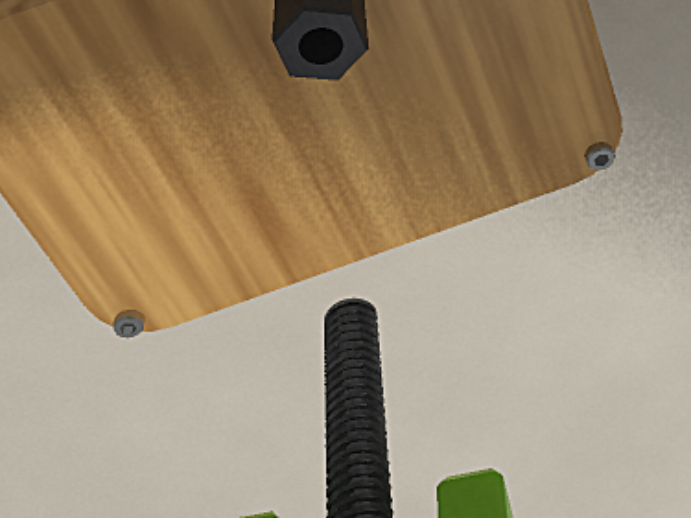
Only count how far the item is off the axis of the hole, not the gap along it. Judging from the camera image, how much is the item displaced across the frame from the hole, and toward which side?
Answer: 2.3 mm toward the right

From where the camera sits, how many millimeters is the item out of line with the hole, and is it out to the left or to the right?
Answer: 2.3 mm, to the right

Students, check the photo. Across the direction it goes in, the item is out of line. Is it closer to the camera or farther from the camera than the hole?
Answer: Farther
